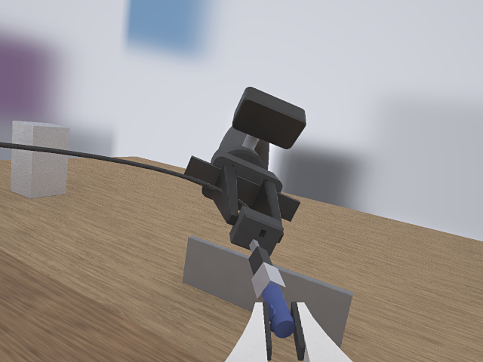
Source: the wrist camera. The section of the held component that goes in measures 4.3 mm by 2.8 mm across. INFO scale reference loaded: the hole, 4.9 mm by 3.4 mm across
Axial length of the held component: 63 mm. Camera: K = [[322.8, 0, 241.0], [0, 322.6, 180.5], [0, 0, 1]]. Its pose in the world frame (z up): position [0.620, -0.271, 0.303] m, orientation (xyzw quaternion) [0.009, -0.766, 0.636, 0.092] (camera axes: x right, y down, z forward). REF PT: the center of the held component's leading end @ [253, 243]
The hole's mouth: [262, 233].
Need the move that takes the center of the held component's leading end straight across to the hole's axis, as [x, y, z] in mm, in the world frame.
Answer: [-8.3, 0.0, -1.3]

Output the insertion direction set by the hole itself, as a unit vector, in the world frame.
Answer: [-0.01, -1.00, 0.06]

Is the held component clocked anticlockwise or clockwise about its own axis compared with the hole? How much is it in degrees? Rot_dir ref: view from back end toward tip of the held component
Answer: Hard to tell from this view: somewhere between 33° clockwise and 3° anticlockwise. I'd look again from closer, or from another side.

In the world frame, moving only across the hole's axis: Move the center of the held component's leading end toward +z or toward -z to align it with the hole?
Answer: -z

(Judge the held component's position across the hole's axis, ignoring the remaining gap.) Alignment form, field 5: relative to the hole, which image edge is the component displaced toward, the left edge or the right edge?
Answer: Left edge

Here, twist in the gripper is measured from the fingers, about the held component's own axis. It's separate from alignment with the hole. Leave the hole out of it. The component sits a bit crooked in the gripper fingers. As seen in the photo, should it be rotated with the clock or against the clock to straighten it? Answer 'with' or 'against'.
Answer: against

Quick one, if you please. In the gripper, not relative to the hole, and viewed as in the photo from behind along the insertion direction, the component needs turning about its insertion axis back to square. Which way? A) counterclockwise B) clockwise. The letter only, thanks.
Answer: A

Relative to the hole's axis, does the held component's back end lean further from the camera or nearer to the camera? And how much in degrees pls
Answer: further, 6°

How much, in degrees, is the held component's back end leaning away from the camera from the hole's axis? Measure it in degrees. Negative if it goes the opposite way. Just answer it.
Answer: 6

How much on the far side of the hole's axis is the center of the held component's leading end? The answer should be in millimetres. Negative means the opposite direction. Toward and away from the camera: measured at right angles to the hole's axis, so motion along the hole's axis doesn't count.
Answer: -4.8

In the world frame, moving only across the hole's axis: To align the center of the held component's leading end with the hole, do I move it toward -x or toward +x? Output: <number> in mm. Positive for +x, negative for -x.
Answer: -8.3

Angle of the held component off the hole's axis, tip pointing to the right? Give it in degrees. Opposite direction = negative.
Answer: -2

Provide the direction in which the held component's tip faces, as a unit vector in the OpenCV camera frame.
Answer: [-0.15, -0.33, 0.93]

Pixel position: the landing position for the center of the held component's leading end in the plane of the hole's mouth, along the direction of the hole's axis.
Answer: [249, 230]
